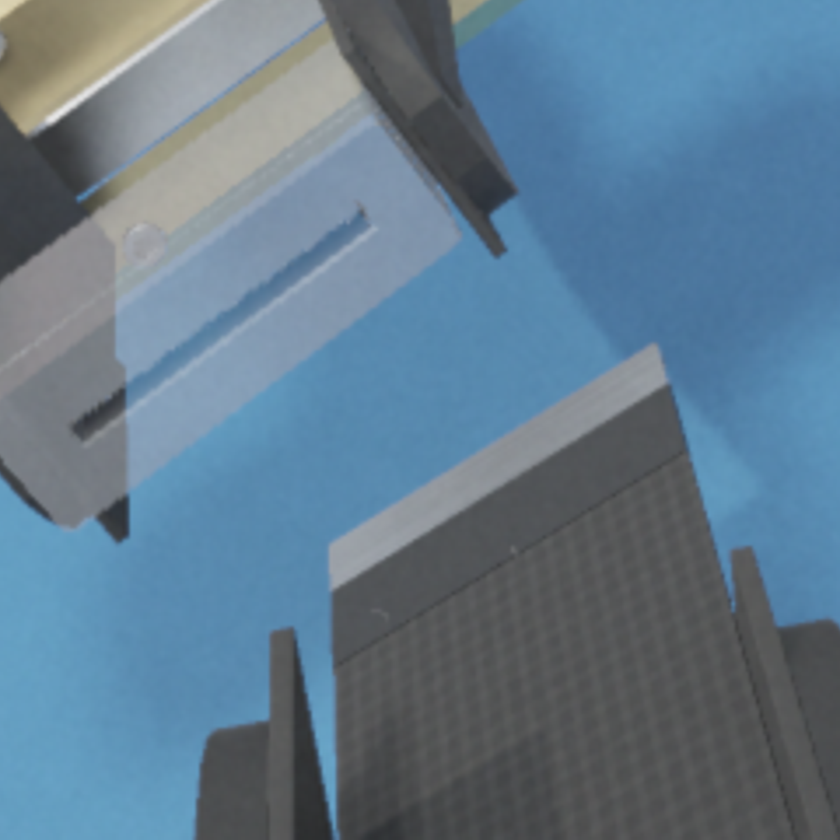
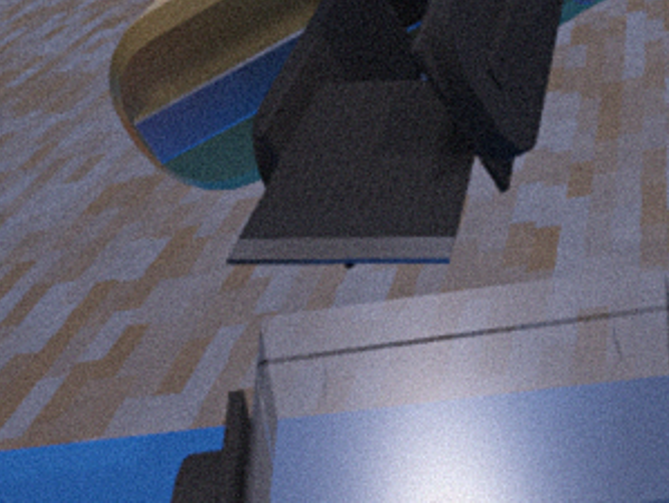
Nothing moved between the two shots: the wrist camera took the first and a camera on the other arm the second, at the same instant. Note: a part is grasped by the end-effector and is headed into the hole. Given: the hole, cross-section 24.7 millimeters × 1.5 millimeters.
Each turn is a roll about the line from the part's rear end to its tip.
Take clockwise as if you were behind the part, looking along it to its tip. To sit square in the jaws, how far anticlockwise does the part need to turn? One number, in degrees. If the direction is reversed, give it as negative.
-27
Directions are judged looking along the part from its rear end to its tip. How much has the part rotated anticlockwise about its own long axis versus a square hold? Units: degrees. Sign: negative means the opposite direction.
27
